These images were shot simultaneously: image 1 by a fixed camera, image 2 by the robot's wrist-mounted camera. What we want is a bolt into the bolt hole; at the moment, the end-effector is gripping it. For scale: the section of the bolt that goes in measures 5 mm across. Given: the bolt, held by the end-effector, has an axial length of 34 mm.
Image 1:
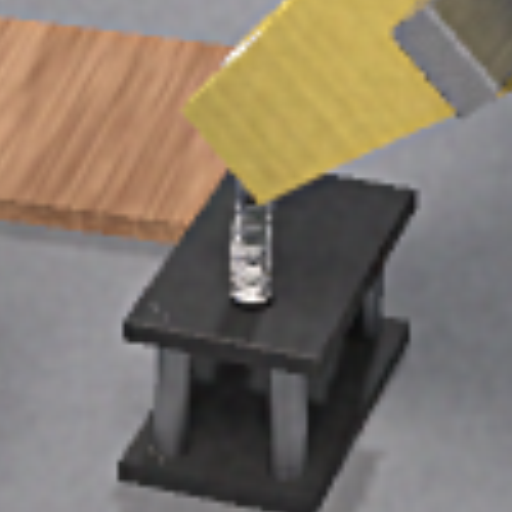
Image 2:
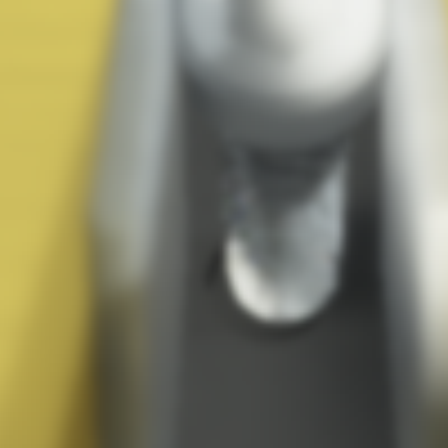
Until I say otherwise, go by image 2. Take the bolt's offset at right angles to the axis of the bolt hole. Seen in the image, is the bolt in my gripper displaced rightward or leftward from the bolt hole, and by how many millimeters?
Rightward, 0.7 mm
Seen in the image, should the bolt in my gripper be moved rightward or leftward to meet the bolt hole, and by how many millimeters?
Leftward, 0.7 mm
